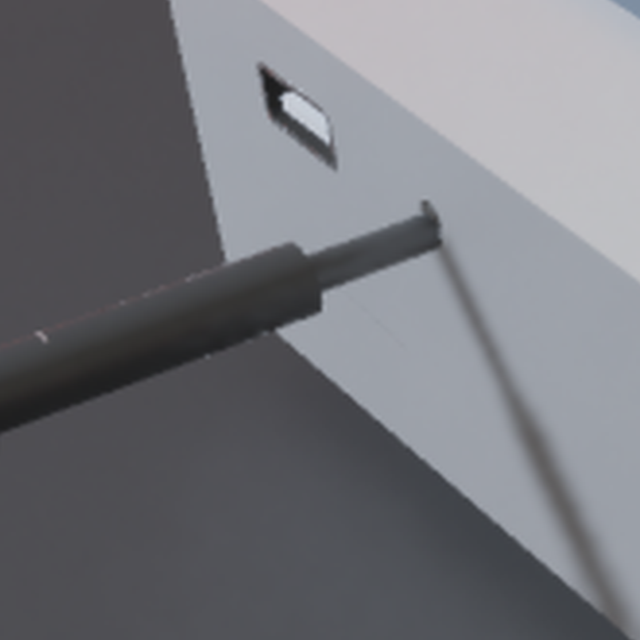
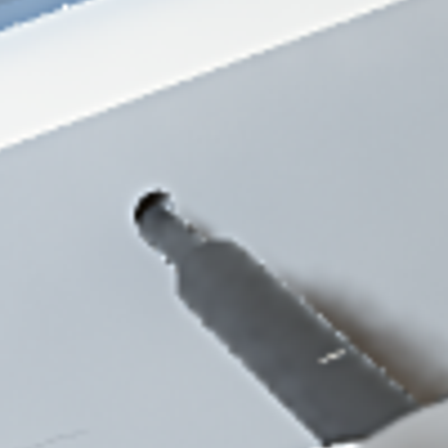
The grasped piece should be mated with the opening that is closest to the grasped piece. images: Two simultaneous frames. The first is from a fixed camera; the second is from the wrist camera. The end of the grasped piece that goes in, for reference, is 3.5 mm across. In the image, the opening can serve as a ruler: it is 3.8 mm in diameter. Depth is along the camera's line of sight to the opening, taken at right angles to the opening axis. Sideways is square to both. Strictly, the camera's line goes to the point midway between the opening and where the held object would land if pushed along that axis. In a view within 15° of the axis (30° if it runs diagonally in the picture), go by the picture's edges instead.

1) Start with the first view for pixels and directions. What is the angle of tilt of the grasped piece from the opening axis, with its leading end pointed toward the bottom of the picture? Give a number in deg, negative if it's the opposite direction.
1
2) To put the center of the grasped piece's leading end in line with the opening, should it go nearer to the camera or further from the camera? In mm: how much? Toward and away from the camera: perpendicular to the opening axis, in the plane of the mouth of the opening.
Nearer, 0.6 mm
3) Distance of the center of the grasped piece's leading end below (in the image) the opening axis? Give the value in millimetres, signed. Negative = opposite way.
0.9
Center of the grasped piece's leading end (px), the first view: (431, 230)
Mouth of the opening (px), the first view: (431, 220)
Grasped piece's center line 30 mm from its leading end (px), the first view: (105, 351)
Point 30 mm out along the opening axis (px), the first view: (106, 344)
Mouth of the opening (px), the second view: (154, 211)
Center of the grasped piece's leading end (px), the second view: (157, 223)
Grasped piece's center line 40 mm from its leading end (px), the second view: (374, 429)
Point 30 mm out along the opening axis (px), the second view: (309, 361)
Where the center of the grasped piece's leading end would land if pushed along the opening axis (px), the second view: (156, 222)
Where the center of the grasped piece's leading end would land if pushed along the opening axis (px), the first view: (433, 230)
